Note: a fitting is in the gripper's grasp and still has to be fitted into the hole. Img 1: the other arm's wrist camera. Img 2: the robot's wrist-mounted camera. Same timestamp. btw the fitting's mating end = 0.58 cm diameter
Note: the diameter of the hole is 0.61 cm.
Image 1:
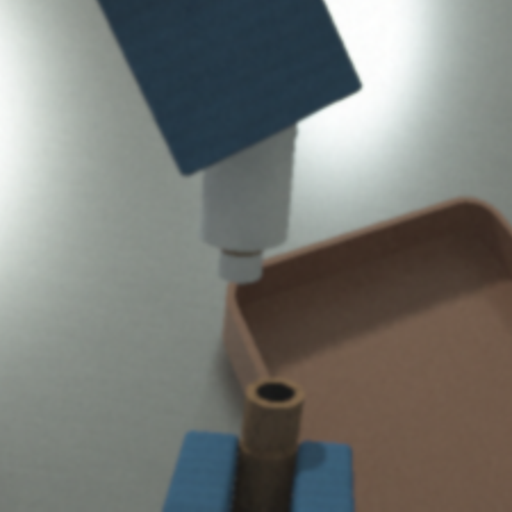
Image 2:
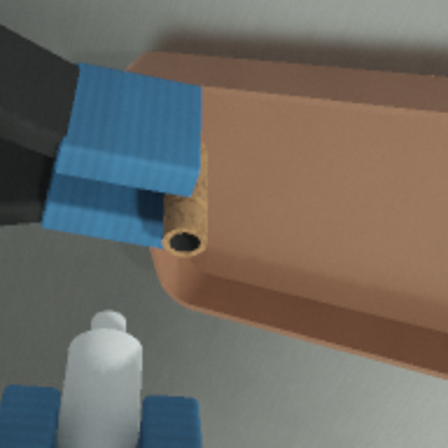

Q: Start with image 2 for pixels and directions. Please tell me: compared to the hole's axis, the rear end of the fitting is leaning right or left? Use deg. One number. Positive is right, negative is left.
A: 1
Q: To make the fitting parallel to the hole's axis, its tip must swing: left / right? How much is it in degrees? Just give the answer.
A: right, 1°
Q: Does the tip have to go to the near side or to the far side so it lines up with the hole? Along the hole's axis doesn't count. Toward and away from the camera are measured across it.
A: far side
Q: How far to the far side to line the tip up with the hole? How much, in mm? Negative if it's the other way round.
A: 9.1
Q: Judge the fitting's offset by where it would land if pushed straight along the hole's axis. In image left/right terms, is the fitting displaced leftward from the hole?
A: Yes
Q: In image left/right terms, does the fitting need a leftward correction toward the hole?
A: No
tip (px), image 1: [239, 275]
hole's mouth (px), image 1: [275, 392]
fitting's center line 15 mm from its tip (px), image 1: [249, 163]
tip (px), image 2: [109, 321]
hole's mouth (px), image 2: [184, 242]
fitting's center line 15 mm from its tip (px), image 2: [99, 413]
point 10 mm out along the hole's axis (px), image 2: [183, 290]
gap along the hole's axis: 22.4 mm
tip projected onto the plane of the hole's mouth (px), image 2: [121, 208]
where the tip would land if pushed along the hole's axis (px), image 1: [218, 441]
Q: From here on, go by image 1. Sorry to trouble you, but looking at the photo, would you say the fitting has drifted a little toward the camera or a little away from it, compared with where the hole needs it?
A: toward
